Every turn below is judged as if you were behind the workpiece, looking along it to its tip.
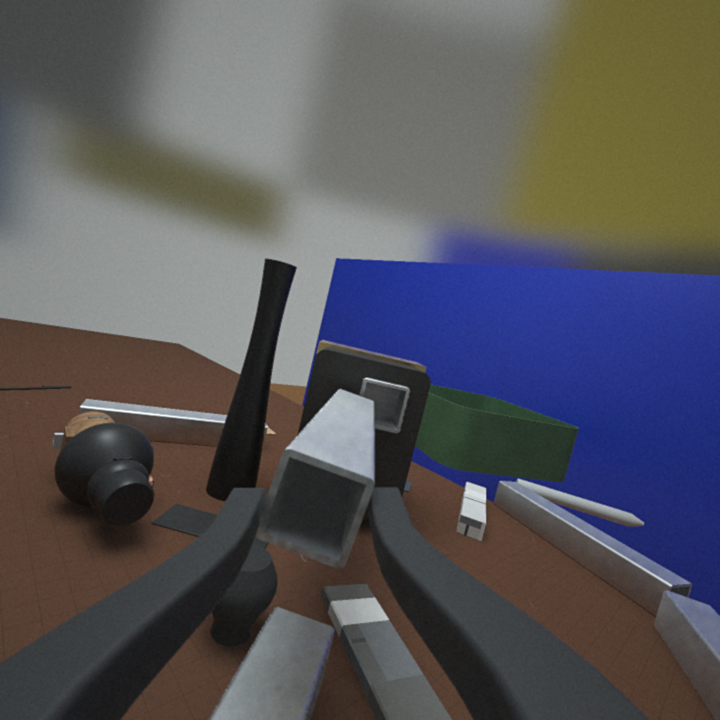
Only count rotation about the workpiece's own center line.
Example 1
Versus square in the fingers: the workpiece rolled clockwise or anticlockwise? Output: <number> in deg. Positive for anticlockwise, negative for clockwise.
-18.6
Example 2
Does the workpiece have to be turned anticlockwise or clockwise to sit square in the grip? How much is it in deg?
anticlockwise, 18.6 degrees
